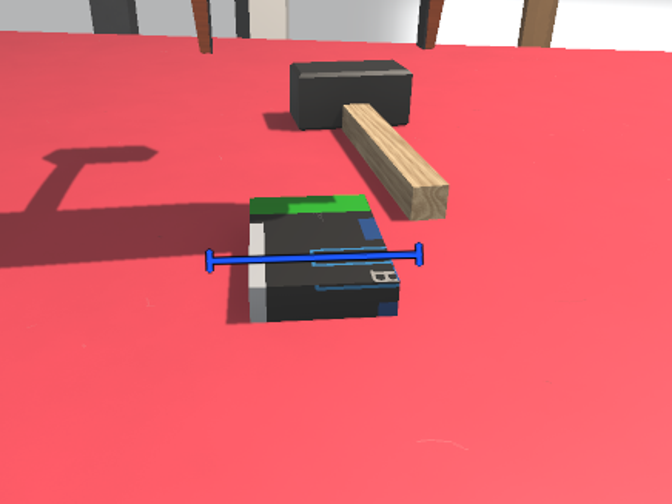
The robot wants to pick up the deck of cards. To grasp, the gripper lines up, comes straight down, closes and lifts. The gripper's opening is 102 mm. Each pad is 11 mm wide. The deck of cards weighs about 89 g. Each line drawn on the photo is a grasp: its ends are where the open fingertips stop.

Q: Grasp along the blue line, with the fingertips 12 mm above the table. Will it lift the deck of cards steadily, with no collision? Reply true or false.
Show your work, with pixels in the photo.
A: Open fingertips: [209, 261] and [419, 254]
Way in: clear.
The fingers overlap it by 7 mm from their tips.
Width at the pads: 64 mm
Once gripped, the pads press on it head-on.
Weight: about 89 g
Center of mass: [315, 250], 12 mm horizontally from the middle of where it's gripped
The pads can hold that.
Answer: true
